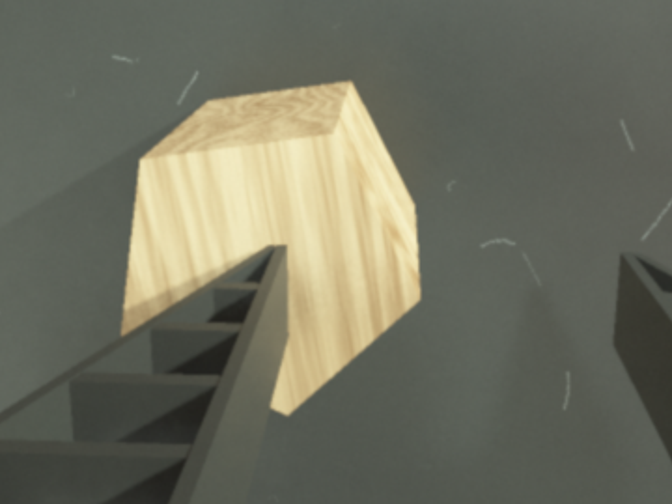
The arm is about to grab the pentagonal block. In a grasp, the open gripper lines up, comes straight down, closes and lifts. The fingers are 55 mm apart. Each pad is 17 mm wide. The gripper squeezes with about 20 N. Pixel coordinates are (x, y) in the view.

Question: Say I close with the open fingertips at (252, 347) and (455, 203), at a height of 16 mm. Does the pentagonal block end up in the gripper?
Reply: Yes.
